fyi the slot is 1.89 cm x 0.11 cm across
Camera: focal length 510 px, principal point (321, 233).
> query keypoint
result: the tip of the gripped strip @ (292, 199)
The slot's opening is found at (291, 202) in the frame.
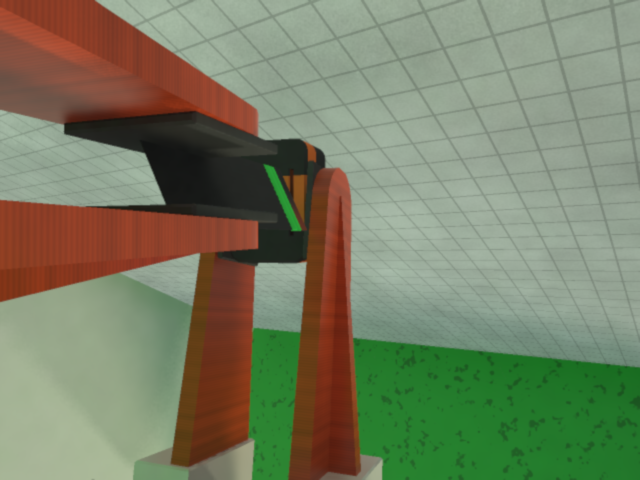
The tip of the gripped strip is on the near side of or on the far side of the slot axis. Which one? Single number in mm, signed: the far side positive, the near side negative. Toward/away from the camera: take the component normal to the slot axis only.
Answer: -3
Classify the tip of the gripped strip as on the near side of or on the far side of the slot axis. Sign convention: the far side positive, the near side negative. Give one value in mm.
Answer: -3
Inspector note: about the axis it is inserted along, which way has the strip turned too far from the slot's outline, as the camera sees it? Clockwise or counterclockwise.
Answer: counterclockwise
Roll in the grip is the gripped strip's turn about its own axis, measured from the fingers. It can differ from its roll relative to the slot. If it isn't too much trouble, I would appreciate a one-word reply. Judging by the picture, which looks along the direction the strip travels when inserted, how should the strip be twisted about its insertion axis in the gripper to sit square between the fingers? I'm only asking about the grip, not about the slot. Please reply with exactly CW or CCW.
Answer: CW
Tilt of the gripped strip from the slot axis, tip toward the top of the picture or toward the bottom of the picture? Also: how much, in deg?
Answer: 0°
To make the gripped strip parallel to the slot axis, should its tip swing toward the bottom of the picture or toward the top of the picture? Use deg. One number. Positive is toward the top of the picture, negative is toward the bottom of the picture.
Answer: 0
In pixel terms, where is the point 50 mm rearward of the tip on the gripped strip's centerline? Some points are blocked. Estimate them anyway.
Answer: (182, 179)
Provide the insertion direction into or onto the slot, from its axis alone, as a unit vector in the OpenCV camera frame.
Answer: [0.33, 0.01, 0.94]
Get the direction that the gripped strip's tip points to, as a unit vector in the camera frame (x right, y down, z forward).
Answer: [0.33, 0.01, 0.94]
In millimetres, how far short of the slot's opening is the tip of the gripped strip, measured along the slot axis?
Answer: 7 mm
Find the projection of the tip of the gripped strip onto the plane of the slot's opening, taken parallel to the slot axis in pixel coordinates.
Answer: (302, 201)
